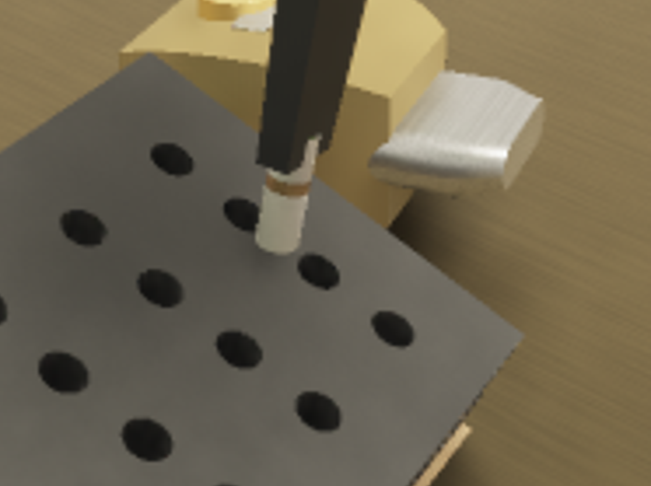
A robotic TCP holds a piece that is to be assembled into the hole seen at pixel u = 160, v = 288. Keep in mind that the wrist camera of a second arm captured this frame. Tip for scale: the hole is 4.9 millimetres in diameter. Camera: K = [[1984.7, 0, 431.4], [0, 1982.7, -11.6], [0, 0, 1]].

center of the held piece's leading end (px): (276, 243)
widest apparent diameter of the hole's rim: 48 px
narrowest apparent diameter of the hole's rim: 33 px
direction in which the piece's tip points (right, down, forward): [-0.19, 0.92, 0.33]
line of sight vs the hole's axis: 48°
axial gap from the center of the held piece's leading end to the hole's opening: 1.3 mm
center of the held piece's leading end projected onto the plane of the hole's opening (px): (271, 251)
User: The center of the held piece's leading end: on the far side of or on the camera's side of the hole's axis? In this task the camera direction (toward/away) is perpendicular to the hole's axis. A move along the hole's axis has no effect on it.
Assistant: far side
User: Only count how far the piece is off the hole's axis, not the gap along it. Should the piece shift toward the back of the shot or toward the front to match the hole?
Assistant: Toward the front
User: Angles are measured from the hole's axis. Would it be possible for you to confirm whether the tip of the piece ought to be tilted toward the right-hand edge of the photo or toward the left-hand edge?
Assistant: It ought to be tilted toward the left-hand edge.
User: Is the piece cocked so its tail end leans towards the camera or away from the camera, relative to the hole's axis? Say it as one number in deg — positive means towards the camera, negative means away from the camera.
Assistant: -11
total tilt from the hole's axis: 21°
